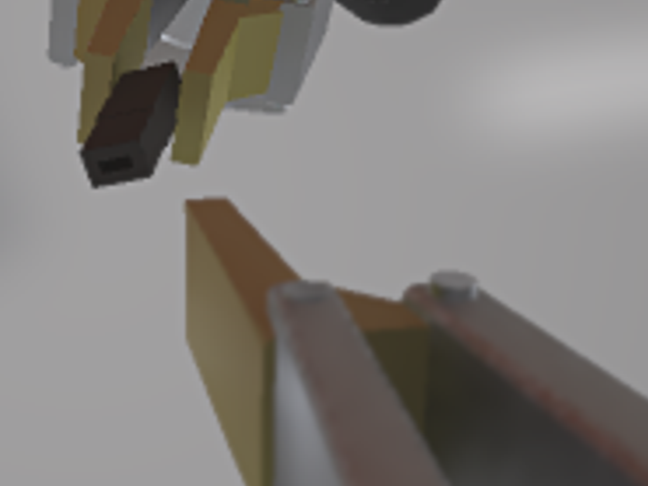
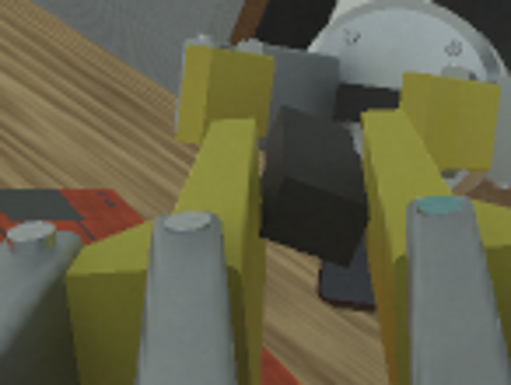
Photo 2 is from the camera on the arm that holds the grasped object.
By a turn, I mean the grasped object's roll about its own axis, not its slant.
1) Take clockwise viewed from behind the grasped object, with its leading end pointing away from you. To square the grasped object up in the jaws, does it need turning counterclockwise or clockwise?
Counterclockwise
